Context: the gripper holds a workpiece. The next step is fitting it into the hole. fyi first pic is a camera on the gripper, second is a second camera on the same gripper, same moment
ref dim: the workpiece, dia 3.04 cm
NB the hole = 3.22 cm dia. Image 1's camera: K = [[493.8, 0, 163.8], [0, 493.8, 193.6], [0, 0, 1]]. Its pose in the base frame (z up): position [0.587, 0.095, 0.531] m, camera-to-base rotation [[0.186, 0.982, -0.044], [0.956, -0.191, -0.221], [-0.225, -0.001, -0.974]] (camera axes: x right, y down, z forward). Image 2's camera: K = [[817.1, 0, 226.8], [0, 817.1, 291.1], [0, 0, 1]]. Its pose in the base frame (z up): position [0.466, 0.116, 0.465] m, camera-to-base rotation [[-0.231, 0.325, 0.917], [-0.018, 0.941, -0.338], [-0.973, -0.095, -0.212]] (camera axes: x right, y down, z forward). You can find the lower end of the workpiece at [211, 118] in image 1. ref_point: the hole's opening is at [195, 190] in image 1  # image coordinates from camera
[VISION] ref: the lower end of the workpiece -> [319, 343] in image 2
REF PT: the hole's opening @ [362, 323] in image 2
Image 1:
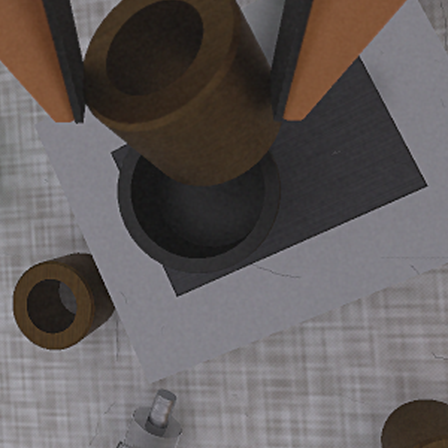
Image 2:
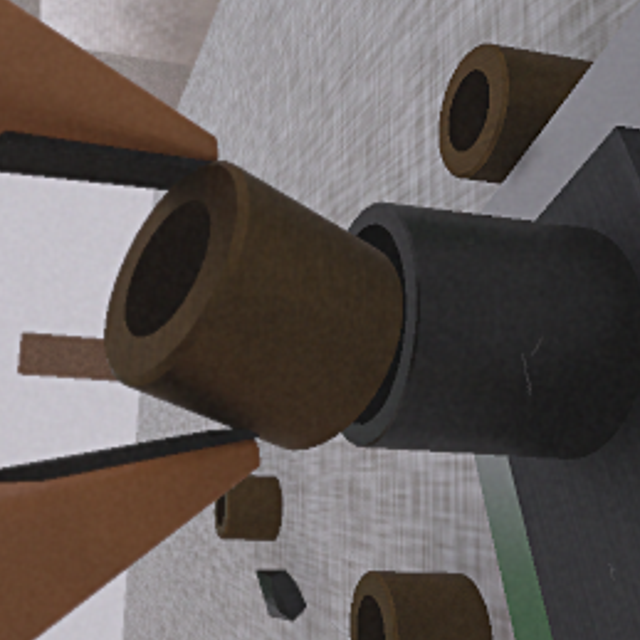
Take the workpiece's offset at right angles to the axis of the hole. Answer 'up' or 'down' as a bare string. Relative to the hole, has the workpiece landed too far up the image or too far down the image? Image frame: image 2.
down
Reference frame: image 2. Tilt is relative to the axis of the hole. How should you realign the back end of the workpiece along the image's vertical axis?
Tilt it down
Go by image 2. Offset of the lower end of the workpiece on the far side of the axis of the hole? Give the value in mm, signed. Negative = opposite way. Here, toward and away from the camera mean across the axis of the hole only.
-15.6
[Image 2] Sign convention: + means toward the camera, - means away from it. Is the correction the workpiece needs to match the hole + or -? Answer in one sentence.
The correction is -.
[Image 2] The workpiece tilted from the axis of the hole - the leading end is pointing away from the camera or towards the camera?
away
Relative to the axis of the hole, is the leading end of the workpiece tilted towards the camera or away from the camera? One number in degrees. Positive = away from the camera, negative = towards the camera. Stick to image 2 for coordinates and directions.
18.4
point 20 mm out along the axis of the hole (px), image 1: [179, 189]
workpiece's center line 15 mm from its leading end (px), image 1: [180, 80]
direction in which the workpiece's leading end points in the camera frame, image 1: [0.46, 0.34, 0.82]
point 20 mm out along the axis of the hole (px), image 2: [242, 312]
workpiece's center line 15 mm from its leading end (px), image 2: [235, 301]
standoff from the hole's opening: 12.3 mm
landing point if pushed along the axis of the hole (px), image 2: [402, 350]
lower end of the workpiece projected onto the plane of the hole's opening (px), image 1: [218, 126]
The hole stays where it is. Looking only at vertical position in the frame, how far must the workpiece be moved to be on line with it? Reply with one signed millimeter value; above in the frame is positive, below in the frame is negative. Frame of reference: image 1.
-15.1 mm
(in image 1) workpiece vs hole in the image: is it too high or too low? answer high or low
high
